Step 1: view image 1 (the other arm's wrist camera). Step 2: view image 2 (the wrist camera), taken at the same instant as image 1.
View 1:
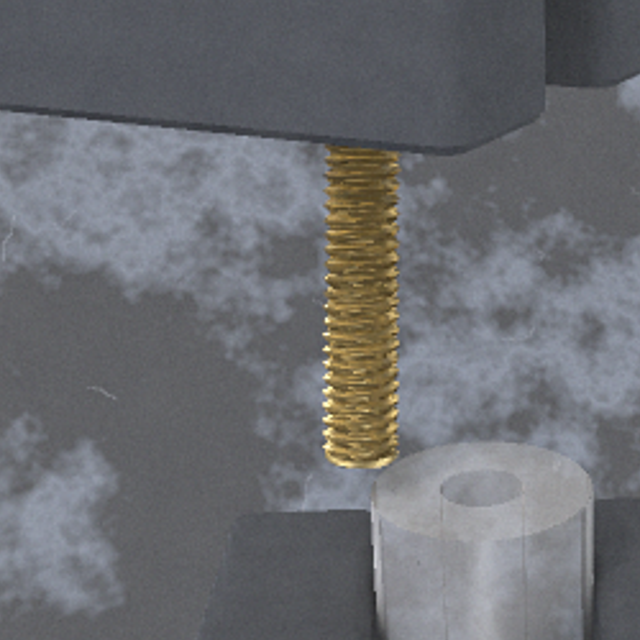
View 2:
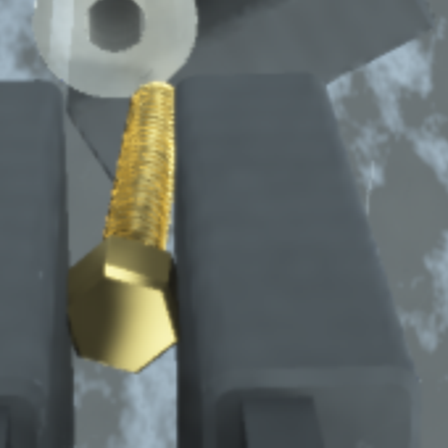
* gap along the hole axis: 1.9 mm

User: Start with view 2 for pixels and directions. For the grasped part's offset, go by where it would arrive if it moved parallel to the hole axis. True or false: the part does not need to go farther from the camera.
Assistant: True
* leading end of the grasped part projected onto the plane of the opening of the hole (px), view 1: (363, 490)

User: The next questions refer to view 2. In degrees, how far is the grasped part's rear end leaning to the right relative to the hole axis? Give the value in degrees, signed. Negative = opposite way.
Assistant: -6

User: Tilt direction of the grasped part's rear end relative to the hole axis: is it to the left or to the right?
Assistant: left
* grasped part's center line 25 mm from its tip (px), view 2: (122, 311)

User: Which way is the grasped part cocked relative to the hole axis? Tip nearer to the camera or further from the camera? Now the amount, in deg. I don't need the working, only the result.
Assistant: 0°
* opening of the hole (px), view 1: (481, 487)

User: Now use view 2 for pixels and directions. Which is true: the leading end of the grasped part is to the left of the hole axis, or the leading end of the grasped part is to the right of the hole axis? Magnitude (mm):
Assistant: right, 2.7 mm
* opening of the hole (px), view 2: (115, 23)
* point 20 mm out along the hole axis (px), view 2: (118, 160)
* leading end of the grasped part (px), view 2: (157, 105)
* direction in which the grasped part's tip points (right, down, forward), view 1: [-0.03, 0.98, 0.22]
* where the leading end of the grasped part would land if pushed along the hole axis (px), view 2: (156, 93)
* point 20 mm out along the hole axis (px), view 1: (470, 118)
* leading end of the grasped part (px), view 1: (361, 457)
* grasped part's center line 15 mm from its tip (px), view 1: (362, 175)

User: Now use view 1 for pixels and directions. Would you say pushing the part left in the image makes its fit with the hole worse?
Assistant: Yes

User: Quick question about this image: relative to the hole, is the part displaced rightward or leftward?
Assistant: It's displaced leftward.
